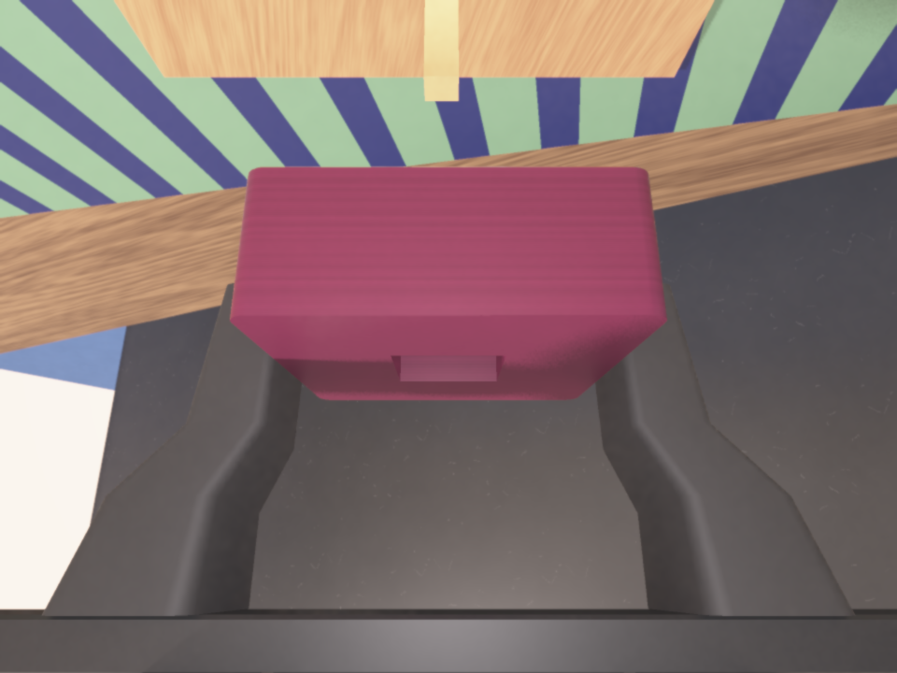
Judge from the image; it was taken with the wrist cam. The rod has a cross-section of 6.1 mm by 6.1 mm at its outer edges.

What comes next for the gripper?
It's lined up and straight, so guide it straight on.
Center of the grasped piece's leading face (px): (448, 255)
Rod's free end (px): (441, 88)
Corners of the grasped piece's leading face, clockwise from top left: (242, 165), (654, 164), (568, 308), (328, 308)
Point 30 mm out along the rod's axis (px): (440, 239)
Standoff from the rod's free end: 34 mm
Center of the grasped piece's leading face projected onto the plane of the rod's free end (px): (448, 80)
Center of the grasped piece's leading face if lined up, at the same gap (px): (440, 260)
